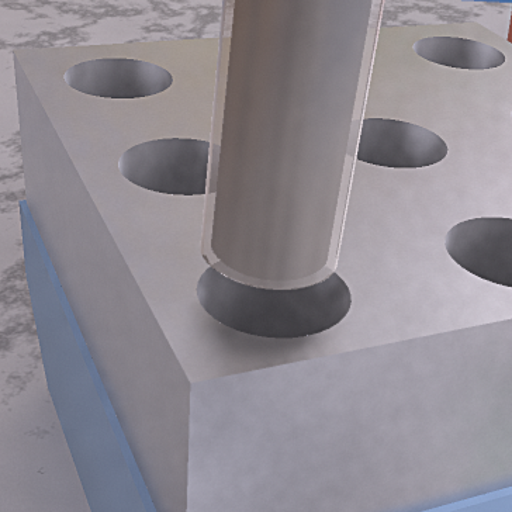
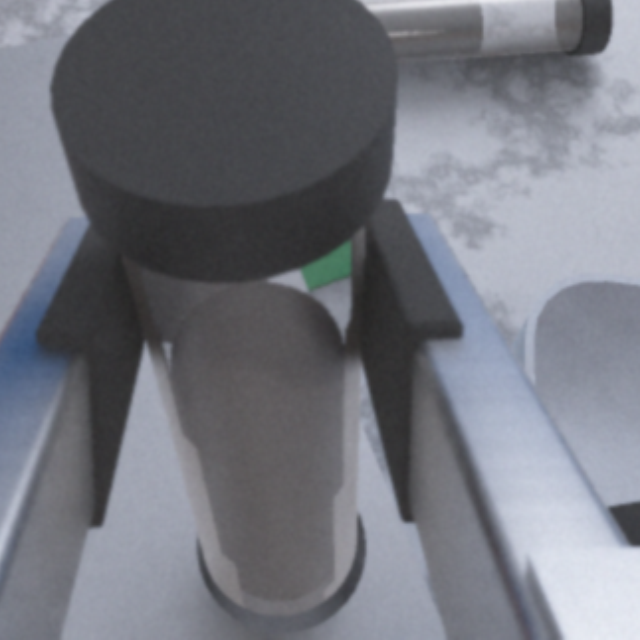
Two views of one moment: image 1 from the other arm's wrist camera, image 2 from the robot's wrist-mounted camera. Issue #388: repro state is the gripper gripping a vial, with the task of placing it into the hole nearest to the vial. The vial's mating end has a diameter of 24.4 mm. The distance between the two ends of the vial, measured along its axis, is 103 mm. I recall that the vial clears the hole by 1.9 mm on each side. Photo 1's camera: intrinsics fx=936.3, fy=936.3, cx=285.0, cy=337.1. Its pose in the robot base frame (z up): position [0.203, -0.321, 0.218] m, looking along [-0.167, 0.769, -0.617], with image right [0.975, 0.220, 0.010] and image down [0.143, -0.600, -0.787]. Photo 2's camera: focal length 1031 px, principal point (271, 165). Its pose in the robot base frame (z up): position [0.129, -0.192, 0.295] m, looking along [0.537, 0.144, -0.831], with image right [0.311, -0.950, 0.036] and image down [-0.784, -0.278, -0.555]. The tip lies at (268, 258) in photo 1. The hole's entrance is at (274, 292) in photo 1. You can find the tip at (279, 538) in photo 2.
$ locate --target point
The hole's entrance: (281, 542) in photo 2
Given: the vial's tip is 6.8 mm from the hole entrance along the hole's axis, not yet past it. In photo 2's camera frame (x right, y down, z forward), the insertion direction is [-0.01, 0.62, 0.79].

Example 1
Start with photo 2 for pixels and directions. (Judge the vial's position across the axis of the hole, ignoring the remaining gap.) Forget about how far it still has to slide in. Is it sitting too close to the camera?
Yes

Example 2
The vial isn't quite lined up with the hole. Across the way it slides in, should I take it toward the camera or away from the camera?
away

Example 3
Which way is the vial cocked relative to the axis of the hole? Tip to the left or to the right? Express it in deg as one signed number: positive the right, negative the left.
4

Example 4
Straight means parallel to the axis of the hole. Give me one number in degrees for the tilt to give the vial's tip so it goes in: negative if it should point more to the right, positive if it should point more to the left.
+4°

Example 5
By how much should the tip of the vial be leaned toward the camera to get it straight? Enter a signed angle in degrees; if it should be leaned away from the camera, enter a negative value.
-3°

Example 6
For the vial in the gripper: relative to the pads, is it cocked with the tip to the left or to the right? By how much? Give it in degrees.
Right, 4°
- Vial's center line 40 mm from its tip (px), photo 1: (299, 30)
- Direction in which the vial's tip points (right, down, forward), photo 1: [-0.13, 0.84, 0.53]
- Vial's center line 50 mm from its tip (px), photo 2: (260, 382)
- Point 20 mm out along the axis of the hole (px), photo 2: (284, 499)
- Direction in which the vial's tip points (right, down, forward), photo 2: [0.05, 0.66, 0.75]
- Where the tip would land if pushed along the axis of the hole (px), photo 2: (278, 552)
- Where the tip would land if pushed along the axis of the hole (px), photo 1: (265, 290)

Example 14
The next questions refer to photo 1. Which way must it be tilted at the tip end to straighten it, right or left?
right

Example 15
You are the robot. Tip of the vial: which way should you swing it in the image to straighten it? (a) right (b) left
a
